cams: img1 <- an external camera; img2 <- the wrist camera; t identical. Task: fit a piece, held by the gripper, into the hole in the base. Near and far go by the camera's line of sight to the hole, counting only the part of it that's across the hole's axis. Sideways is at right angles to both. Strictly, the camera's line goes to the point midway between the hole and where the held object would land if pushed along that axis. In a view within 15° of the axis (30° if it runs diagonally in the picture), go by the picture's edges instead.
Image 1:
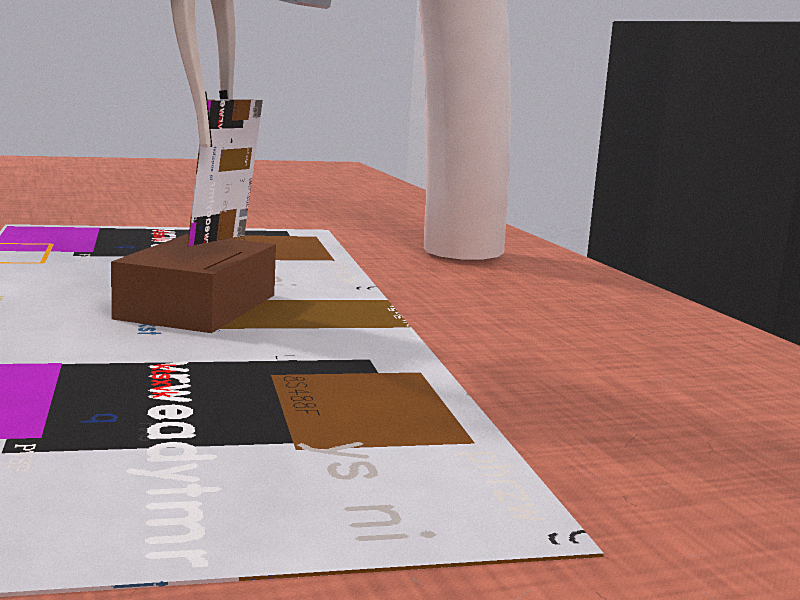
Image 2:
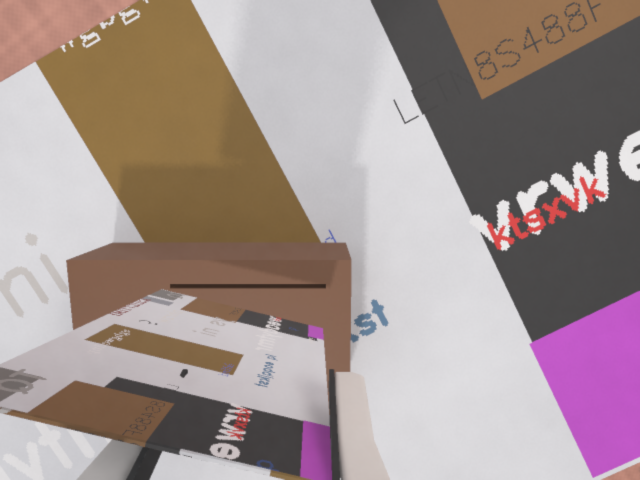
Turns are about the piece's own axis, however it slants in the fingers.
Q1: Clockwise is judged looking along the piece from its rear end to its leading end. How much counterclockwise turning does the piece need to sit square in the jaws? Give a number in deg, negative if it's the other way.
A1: 14
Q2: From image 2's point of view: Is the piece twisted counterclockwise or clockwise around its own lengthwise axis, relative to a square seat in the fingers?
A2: clockwise
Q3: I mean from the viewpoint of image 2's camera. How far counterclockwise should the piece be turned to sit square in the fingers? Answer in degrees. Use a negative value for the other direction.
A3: 14
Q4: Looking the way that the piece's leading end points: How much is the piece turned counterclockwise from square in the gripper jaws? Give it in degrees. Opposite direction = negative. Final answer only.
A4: -14
